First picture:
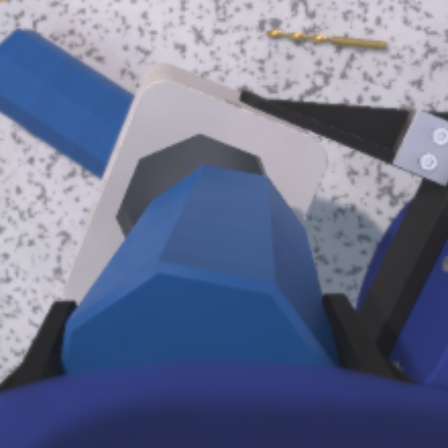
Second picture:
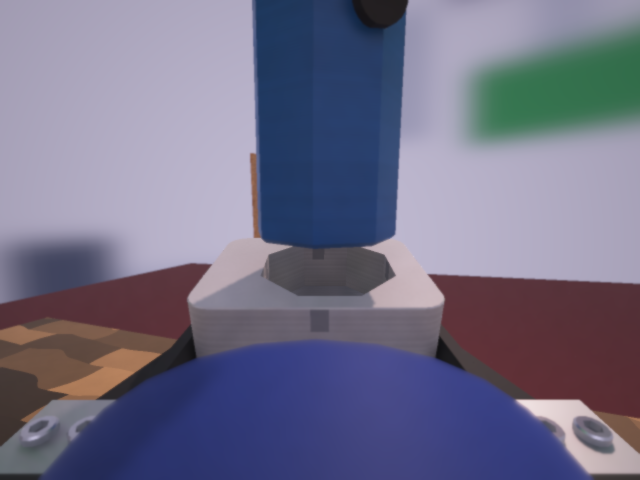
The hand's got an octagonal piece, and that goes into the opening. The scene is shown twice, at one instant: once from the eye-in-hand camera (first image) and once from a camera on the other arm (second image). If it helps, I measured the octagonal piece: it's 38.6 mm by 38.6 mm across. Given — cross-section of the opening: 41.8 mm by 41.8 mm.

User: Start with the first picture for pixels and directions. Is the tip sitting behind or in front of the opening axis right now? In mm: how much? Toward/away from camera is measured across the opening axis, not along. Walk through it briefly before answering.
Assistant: The first picture: tip at (223, 243), opening at (199, 215)
The second picture: tip at (324, 236), opening at (327, 264)
Let g be the gap along the axis, d the offset away from the first picture's camera, and s the offset to the right in the first picture
s ≈ 4.1 mm
In the first picture it looks 8.0 mm out along the axis: 0.33 g + 0.94 d - 0.03 s = 8.0
In the second picture it looks 8.4 mm out along the axis: 0.91 g - 0.25 d - 0.32 s = 8.4
Solving: g = 11.9 mm, d = 4.5 mm
Final answer: Behind, 4.5 mm

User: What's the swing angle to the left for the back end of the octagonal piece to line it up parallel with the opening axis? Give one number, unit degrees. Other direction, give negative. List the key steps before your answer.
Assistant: Tip at (223, 243)
50 mm back along its center line: (206, 330)
If it were straight, that would be at (252, 350)
The difference has a component of 39.7 px to the left
At about 5.74 px/mm, that's 39.7 / 5.74 = 6.9 mm
Its back end leans asin(6.9 / 50) = 8° that way, so its tip points to the right
Final answer: -8

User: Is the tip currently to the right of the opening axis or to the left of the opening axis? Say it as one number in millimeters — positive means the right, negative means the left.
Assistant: 4.1

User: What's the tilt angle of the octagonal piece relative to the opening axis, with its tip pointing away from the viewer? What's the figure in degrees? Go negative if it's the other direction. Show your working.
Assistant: Tip at (223, 243)
50 mm back along its center line: (206, 330)
If it were straight, that would be at (252, 350)
The difference has a component of 27.2 px toward the viewer
At about 5.24 px/mm, that's 27.2 / 5.24 = 5.2 mm
Its back end leans asin(5.2 / 50) = 6° that way, so its tip points away from the viewer
Final answer: 6
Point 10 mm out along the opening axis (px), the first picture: (202, 228)
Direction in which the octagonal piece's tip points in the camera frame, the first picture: [0.10, -0.12, 0.99]
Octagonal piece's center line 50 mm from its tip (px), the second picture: (326, 57)
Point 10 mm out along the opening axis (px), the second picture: (327, 236)
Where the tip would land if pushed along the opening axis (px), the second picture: (324, 272)
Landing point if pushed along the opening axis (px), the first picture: (218, 227)

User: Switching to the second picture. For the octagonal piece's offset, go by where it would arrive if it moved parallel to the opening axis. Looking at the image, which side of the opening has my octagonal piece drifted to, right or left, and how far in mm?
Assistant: Left, 1.0 mm

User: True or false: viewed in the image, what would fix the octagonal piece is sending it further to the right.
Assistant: True
